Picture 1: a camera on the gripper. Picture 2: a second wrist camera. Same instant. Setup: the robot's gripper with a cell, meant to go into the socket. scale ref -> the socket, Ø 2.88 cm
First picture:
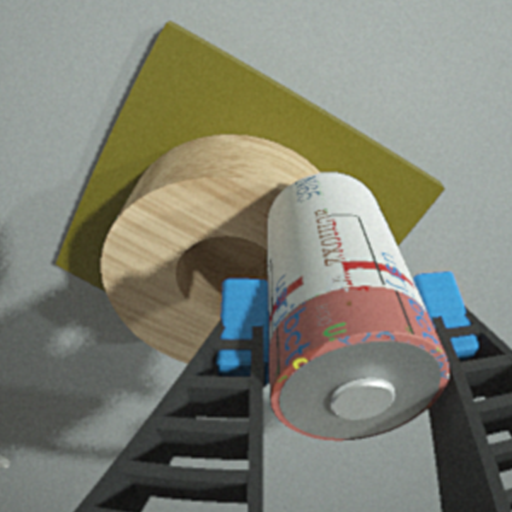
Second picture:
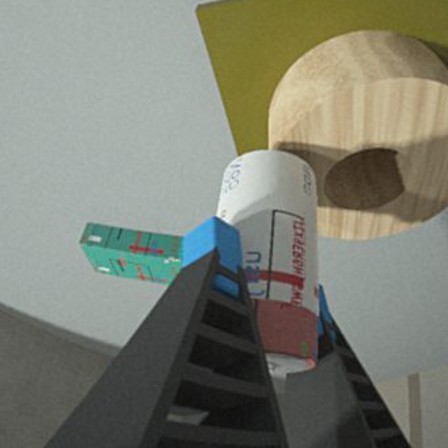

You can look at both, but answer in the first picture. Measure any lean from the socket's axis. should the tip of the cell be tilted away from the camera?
no

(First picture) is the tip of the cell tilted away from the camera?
yes

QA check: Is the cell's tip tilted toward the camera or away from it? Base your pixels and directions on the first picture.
The tip is tilted 2° away from the camera.

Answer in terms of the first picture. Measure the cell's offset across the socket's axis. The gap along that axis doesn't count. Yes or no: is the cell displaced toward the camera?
Yes

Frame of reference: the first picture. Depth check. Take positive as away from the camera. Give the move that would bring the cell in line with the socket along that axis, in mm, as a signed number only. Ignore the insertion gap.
+20.7

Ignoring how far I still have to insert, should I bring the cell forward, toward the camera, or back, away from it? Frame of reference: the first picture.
I should bring it back.

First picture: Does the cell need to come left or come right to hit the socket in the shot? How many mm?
Left, 23.4 mm

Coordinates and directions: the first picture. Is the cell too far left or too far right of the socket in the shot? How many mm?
Right, 23.4 mm
